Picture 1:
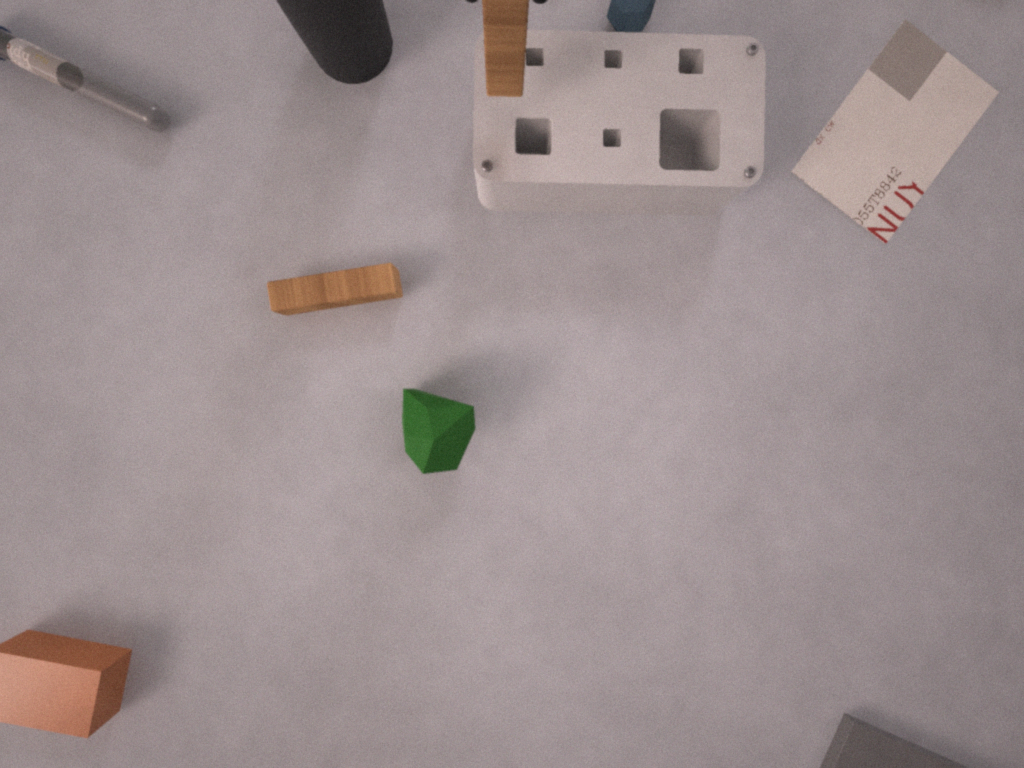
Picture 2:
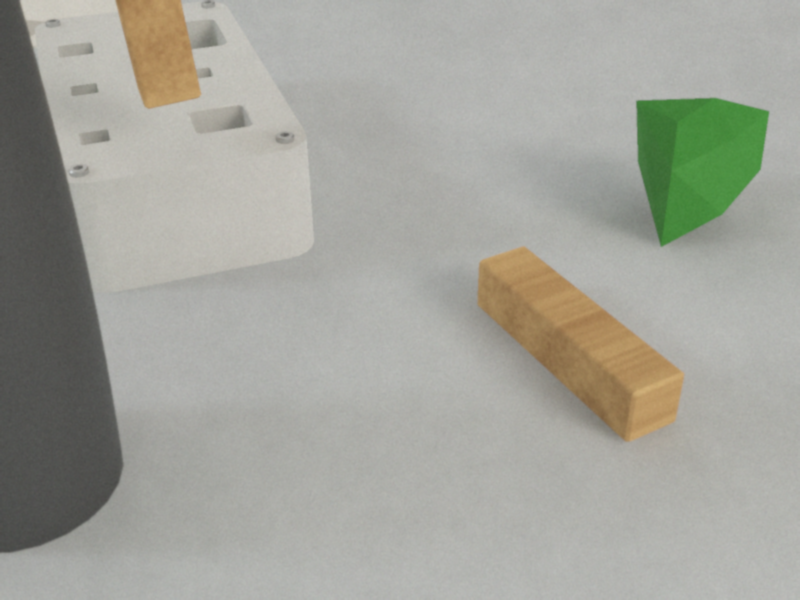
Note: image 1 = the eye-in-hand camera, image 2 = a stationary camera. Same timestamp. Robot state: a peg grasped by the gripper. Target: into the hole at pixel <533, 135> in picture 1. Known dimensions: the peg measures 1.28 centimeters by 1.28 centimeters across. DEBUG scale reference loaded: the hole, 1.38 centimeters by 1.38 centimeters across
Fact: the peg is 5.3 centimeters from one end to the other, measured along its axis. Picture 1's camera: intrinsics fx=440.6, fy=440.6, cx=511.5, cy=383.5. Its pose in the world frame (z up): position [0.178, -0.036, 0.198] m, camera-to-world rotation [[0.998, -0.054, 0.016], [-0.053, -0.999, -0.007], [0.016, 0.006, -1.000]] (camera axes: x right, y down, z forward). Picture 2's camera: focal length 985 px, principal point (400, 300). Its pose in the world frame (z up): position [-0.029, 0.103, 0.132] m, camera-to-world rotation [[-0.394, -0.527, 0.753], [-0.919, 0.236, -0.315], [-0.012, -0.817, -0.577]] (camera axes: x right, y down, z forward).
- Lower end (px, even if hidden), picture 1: (504, 80)
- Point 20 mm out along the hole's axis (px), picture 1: (537, 102)
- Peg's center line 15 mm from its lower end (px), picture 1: (505, 45)
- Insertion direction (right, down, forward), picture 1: [-0.02, -0.01, 1.00]
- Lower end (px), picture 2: (169, 93)
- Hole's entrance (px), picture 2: (220, 118)
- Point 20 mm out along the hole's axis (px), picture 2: (210, 38)
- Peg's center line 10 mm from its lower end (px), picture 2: (159, 51)
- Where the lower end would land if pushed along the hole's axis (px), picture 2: (177, 145)
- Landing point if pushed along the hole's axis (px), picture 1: (504, 103)
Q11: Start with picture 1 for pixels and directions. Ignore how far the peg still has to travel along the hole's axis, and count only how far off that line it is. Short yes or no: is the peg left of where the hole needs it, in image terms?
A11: Yes
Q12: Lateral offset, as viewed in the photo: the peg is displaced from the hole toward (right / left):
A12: Left
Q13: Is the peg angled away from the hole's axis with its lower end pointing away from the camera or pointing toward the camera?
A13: Toward
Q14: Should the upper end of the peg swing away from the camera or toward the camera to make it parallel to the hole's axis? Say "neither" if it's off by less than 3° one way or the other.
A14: Toward
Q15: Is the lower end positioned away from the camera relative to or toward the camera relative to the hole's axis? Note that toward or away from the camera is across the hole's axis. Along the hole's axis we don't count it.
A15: Away
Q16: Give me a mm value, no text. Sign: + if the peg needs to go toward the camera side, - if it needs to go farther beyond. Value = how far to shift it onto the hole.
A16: 11.6
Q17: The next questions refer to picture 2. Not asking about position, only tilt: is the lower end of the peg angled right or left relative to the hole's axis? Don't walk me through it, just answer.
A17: Right
